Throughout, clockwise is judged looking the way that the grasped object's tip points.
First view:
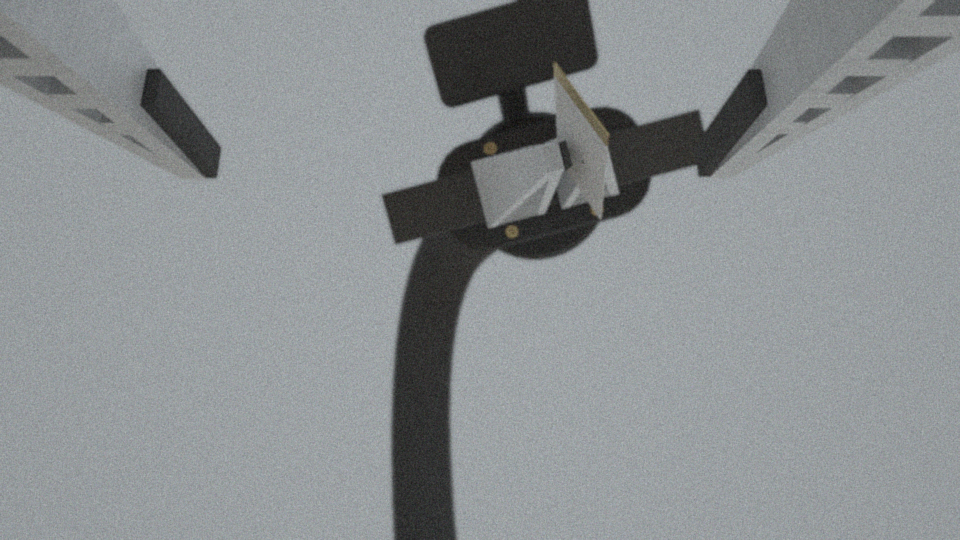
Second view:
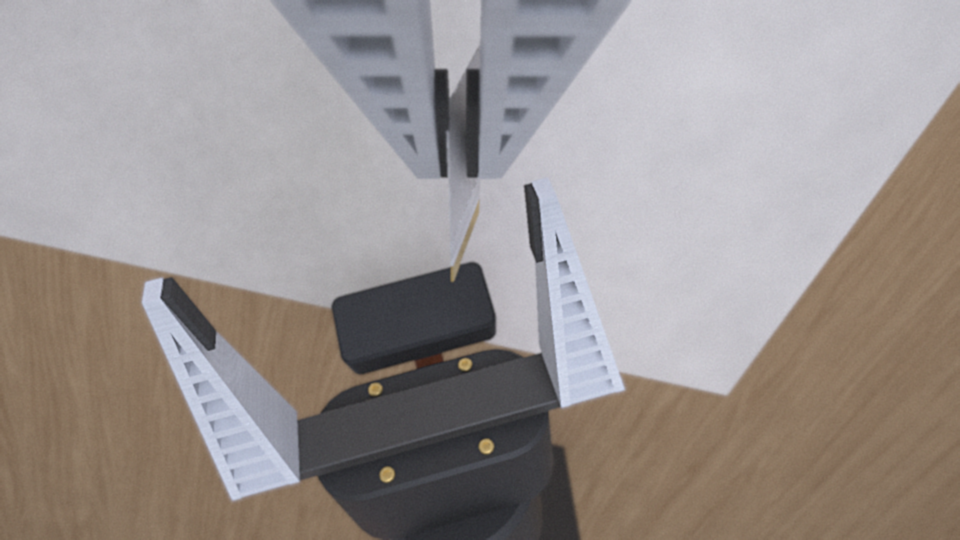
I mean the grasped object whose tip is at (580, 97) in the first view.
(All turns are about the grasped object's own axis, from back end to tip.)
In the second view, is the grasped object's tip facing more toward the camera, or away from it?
Away
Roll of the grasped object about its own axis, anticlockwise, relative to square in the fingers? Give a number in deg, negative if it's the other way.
-14
